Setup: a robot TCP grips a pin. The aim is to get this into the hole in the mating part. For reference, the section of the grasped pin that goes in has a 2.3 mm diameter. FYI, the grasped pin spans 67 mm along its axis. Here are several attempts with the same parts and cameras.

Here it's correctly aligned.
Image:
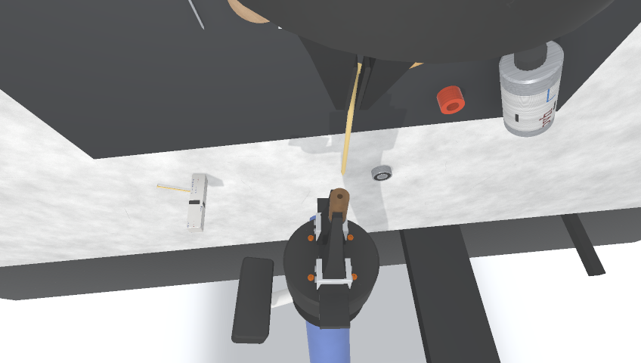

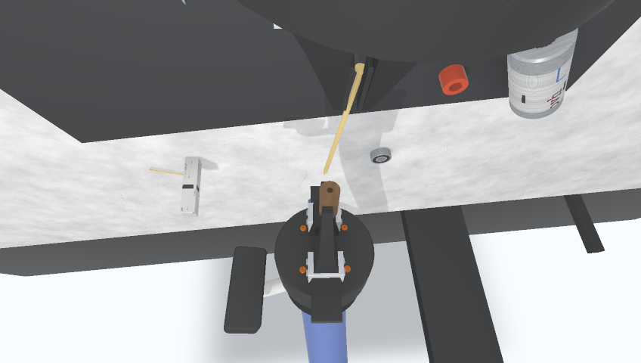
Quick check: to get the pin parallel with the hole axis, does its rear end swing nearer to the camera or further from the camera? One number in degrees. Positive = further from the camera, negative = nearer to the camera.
-5
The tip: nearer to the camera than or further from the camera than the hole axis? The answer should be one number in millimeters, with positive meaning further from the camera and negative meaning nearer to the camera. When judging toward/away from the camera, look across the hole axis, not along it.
4
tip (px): (324, 174)
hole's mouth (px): (329, 189)
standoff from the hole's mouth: 9 mm
